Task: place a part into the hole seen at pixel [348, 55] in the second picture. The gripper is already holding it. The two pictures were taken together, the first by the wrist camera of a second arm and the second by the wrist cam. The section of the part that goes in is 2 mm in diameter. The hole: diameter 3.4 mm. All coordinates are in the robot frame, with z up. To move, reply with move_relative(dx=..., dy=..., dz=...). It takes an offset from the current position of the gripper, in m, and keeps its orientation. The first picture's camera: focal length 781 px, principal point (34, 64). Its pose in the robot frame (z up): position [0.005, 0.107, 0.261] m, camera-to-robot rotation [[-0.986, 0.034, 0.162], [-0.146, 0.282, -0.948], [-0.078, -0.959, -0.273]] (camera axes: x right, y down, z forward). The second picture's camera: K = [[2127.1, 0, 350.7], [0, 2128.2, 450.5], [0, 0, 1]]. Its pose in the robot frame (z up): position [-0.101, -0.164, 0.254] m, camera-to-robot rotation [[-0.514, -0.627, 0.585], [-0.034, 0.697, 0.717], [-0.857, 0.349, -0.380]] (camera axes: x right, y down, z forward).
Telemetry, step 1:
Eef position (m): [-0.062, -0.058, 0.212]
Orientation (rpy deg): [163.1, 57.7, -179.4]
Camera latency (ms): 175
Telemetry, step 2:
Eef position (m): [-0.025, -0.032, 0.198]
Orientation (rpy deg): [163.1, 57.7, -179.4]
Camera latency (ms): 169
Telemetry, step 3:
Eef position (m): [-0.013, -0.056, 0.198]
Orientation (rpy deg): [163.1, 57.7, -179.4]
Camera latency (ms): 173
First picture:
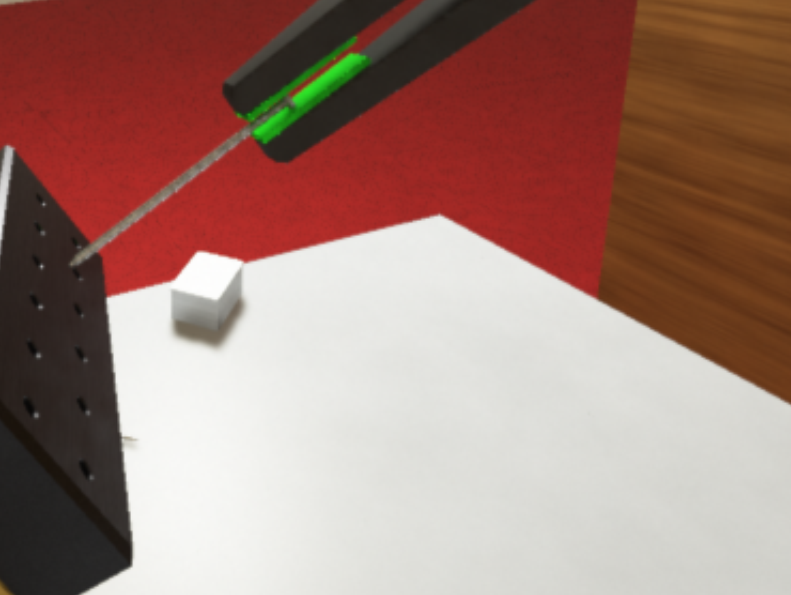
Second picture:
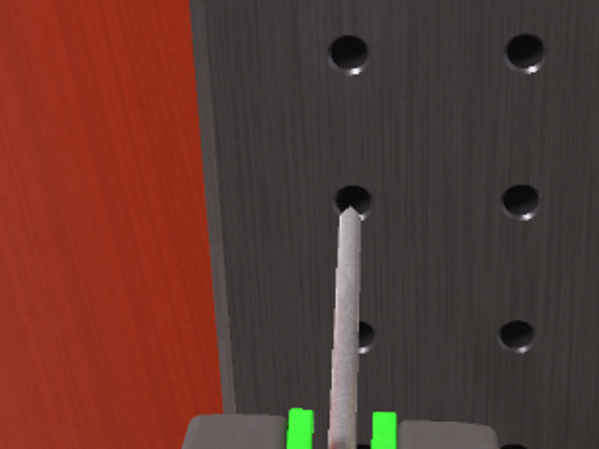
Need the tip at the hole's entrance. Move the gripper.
move_relative(dx=0.008, dy=-0.010, dz=-0.004)
